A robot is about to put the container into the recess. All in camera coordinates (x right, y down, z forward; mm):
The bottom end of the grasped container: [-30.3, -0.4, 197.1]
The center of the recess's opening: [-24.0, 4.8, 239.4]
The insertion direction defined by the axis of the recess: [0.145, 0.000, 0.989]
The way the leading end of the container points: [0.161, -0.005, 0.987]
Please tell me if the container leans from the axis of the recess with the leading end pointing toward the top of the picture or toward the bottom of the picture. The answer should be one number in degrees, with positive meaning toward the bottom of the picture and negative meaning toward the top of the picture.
0

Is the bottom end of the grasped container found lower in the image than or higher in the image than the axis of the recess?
Higher

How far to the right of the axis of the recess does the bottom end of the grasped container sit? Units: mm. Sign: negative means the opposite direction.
-0.1

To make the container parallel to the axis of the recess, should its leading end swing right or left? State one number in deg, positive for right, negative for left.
-1
